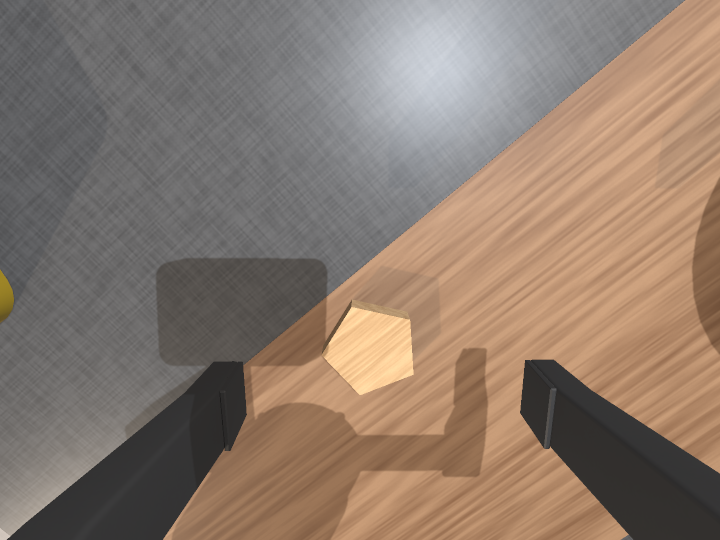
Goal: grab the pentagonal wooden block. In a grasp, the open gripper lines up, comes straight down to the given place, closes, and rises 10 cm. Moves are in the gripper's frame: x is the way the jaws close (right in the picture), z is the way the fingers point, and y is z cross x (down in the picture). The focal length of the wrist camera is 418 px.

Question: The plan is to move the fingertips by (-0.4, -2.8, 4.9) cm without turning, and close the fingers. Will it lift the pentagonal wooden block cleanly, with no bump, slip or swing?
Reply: No.

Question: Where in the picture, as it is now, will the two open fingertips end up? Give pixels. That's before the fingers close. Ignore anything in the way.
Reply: (258, 285) and (479, 283)

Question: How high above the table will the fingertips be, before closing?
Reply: 0.8 cm

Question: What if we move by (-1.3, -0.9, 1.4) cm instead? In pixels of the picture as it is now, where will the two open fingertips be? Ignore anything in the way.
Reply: (221, 350) and (480, 349)

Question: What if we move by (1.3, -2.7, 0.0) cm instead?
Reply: (274, 322) and (562, 321)
